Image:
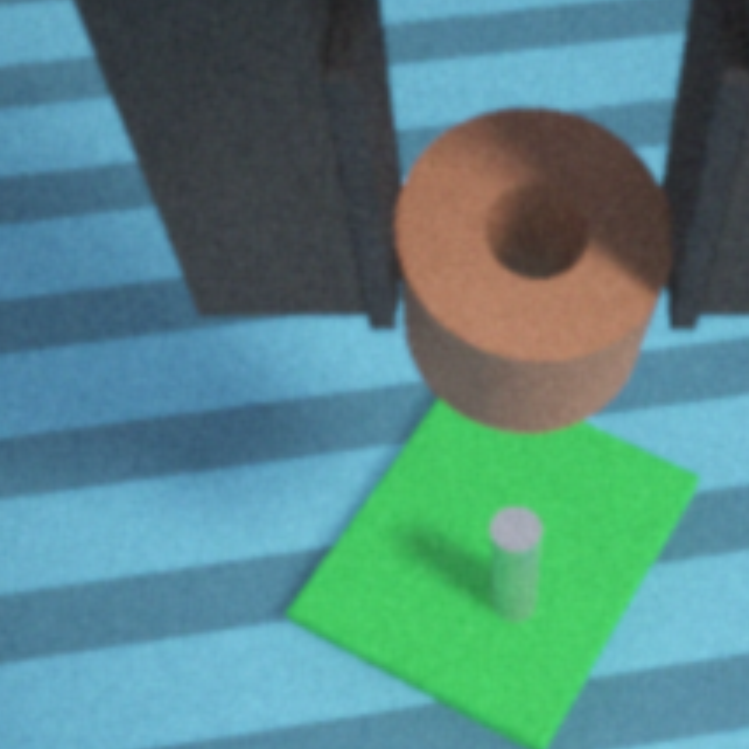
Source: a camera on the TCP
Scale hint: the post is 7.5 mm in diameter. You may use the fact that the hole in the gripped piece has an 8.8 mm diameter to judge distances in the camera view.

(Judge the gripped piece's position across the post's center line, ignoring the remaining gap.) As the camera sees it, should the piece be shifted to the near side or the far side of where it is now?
the far side
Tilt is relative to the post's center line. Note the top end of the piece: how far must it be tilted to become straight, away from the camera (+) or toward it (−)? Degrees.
11°
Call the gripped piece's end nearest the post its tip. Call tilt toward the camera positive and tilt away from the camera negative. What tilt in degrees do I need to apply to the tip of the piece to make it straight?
+11°
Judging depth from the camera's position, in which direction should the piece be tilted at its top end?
Away from the camera's position
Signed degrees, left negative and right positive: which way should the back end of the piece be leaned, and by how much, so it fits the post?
-4°
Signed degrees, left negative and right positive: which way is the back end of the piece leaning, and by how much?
+4°
